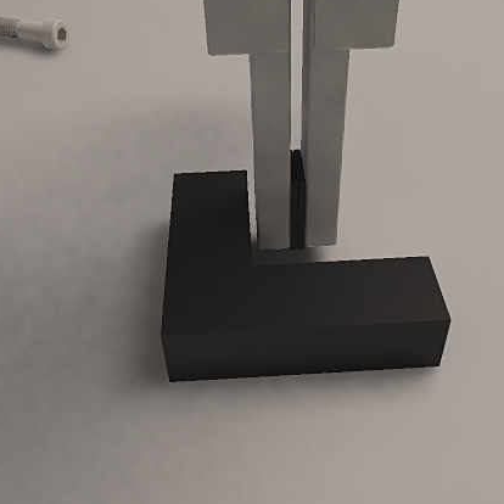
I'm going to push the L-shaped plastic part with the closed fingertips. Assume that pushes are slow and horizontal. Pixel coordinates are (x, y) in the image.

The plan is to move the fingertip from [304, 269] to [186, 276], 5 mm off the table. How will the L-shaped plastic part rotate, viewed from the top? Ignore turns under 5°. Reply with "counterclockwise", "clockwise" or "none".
counterclockwise
